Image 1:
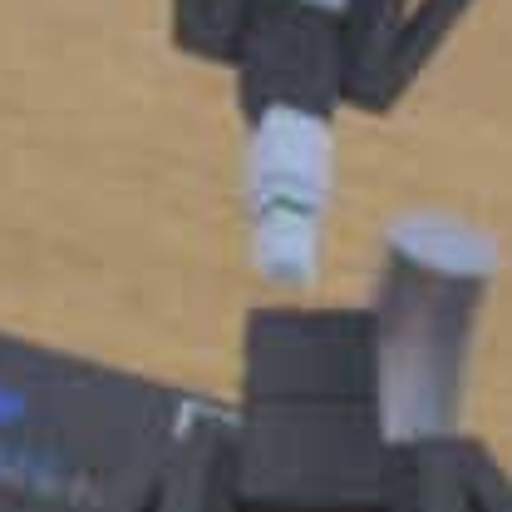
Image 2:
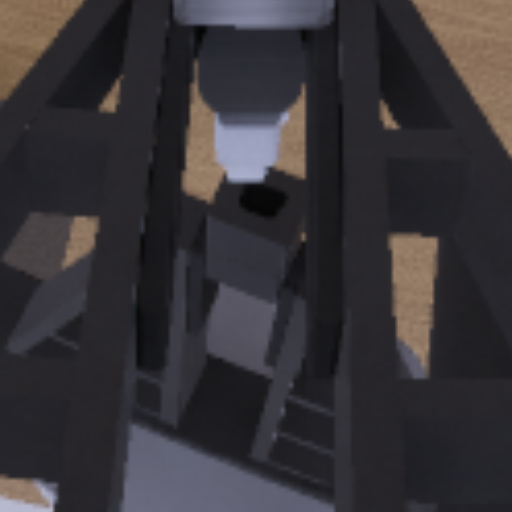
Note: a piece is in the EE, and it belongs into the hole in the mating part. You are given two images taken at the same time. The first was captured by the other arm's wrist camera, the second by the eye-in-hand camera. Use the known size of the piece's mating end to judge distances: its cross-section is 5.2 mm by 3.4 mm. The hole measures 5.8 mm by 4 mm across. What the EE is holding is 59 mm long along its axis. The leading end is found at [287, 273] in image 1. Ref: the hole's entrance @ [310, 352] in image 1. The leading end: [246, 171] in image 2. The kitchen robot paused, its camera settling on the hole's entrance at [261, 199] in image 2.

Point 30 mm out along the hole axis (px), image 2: [278, 92]
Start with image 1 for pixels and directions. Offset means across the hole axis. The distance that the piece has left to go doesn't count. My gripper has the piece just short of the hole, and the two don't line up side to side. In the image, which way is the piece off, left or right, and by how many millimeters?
Left, 2 mm
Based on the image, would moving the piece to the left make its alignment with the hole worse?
Yes
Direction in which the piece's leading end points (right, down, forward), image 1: [0.00, 0.55, -0.83]
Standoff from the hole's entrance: 10 mm
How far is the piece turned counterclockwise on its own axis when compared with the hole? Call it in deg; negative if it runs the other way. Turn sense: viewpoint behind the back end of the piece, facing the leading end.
23
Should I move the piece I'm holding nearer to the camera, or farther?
I should move it farther.
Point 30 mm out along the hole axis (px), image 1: [308, 176]
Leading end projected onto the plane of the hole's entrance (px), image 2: [242, 203]
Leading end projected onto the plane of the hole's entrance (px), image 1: [287, 338]
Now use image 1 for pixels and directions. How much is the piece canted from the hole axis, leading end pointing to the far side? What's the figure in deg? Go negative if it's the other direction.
5
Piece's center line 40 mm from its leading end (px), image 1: [289, 48]
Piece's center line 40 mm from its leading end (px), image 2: [251, 28]
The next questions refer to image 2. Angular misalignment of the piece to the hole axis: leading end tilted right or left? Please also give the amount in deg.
Right, 1 degree
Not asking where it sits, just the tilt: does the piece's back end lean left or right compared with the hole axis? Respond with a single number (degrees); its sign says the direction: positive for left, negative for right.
1
